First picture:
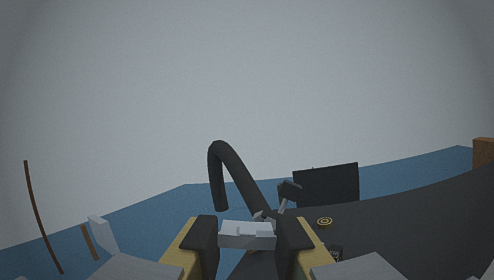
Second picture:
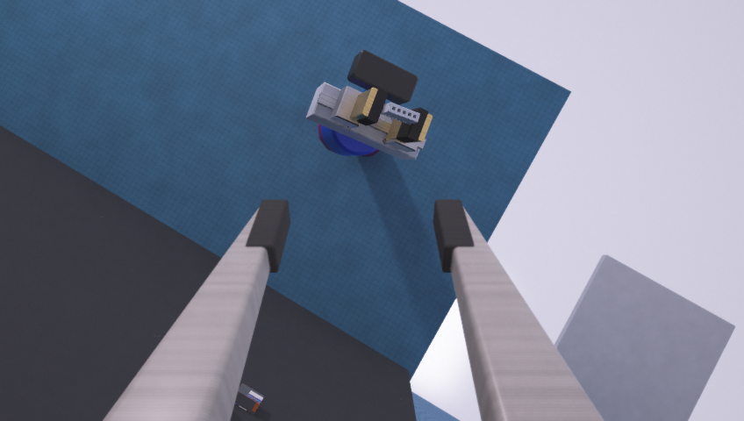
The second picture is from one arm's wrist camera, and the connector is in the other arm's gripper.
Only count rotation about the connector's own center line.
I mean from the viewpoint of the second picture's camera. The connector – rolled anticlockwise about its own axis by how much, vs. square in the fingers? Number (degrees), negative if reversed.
4
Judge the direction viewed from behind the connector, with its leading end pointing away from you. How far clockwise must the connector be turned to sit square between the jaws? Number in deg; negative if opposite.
-4
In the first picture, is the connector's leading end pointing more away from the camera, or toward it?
away
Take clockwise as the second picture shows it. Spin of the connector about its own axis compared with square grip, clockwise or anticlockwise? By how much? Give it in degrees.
4° anticlockwise
